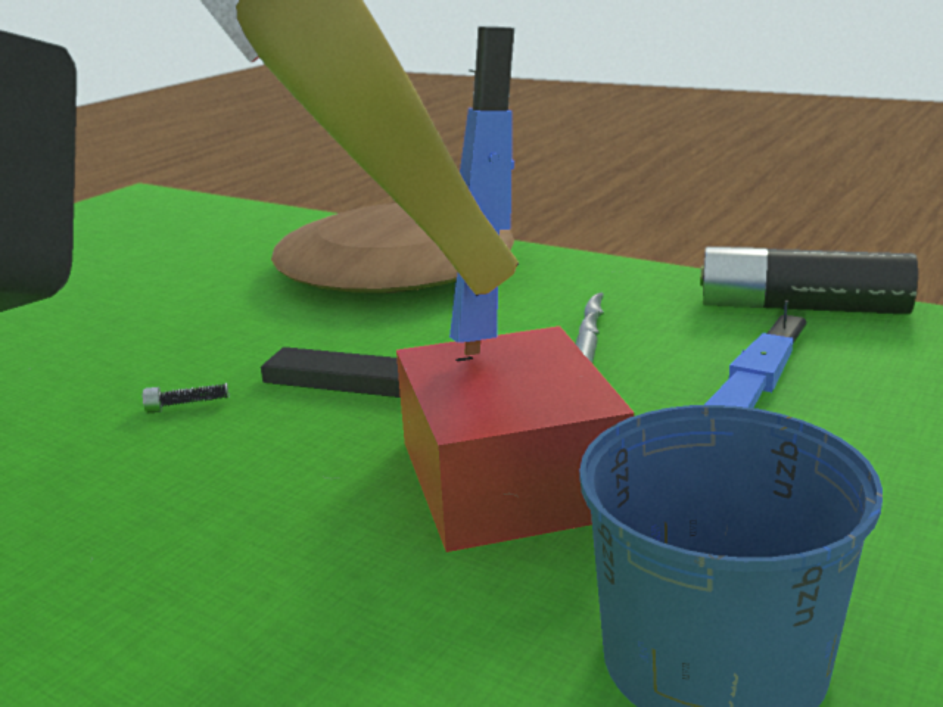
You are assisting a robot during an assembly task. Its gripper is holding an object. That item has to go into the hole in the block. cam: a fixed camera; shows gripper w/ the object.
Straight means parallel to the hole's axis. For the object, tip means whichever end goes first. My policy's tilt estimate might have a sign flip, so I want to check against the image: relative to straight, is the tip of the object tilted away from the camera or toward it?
The tip is tilted toward the camera.
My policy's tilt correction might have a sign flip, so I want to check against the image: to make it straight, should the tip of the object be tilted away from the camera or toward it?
The tip should be tilted away from the camera.
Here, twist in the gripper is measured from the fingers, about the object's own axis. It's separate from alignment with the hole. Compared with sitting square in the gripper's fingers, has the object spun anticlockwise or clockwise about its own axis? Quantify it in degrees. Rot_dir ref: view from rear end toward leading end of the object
Can't tell exactly from this view: somewhere between 15° clockwise and 25° anticlockwise. I'd look again from closer, or from another side.
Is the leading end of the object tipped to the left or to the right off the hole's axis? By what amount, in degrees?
Left, 7°
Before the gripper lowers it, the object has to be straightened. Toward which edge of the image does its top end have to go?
Left
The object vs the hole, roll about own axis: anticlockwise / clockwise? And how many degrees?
Unclear from this view: probably between 4° clockwise and 36° anticlockwise. I'd look again from closer, or from another side.
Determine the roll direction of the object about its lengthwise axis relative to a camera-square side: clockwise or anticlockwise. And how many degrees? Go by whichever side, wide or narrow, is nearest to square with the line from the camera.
Can't tell exactly from this view: probably between 3° clockwise and 37° anticlockwise. A closer look or another angle would help.
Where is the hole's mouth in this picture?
[464, 359]
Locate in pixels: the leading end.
[472, 353]
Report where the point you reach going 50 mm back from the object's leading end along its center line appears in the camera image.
[486, 164]
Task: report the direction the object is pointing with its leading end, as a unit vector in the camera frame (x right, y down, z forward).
[-0.07, 0.92, 0.38]
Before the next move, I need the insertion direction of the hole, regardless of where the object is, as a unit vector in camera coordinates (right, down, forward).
[0.05, 0.91, 0.42]
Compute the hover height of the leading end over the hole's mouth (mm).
1 mm
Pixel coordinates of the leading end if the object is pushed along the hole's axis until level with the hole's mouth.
[472, 357]
